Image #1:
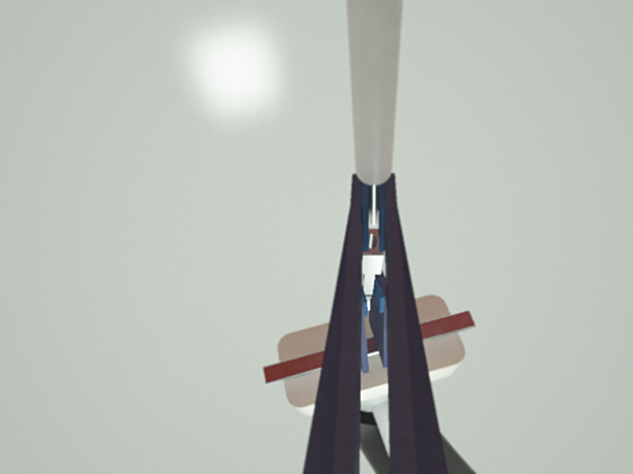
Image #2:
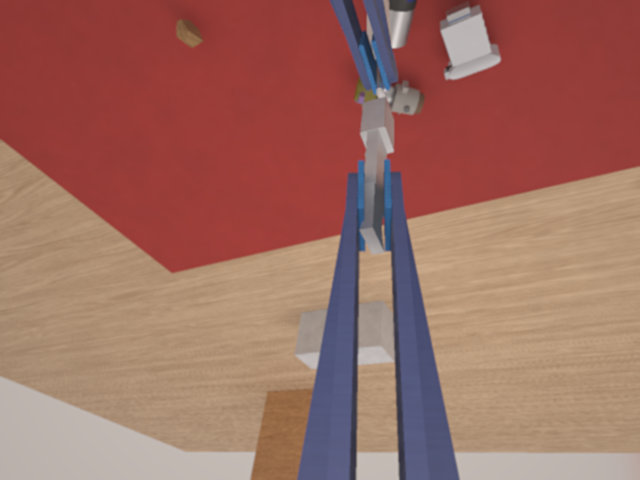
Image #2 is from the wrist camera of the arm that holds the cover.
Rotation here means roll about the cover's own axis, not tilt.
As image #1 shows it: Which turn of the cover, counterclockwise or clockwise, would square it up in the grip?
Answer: Counterclockwise
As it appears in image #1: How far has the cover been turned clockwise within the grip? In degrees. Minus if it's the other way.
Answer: 16.4
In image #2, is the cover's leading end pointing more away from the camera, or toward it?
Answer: Away
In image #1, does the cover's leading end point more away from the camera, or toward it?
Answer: Toward
